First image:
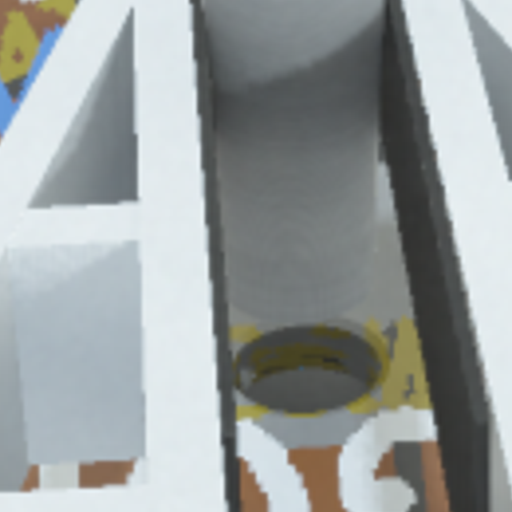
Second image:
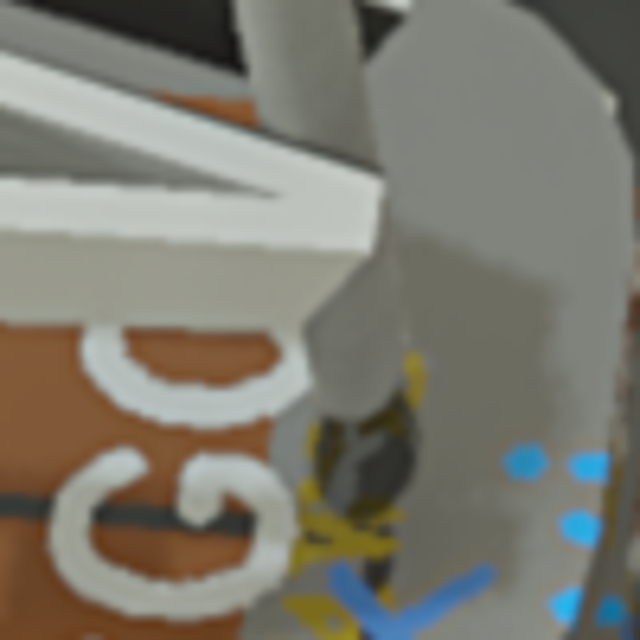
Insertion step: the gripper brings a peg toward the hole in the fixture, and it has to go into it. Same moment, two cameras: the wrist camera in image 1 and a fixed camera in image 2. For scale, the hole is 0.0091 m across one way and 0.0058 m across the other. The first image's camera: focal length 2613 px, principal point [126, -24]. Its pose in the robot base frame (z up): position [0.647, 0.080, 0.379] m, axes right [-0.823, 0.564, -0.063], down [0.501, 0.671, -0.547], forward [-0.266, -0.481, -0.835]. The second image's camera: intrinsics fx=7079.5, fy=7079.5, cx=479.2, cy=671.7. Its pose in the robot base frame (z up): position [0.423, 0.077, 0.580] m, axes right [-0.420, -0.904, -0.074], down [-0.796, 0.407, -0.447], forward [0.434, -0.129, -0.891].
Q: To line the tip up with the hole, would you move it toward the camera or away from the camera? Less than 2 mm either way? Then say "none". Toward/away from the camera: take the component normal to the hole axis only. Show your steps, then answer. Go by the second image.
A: The second image: tip at [358, 350], hole at [364, 445]
The first image: tip at [297, 280], hole at [305, 365]
Let g be the gap along the axis, d the offset away from the second image's camera, and s the offset to the right in the second image
s ≈ 0.6 mm
In the second image it looks 5.2 mm out along the axis: 0.48 g + 0.88 d = 5.2
In the first image it looks 4.8 mm out along the axis: 0.42 g - 0.32 d + 0.85 s = 4.8
Solving: g = 10.4 mm, d = 0.2 mm
Answer: none
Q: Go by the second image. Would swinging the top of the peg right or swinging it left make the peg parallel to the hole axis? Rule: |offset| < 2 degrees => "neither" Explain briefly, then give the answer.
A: Tip at [358, 350]
30 mm back along its center line: [305, 62]
If it were straight, that would be at [305, 62]
The difference has a component of 0.0 px left
At about 19.67 px/mm, that's 0.0 / 19.67 = 0.0 mm
Its top leans asin(0.0 / 30) = 0° that way
Answer: neither
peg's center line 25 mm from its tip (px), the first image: [293, 52]
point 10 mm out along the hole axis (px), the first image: [304, 291]
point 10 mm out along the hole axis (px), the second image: [348, 358]
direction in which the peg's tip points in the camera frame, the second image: [0.07, 0.45, 0.89]
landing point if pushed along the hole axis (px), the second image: [374, 440]
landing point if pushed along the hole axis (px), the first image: [299, 357]
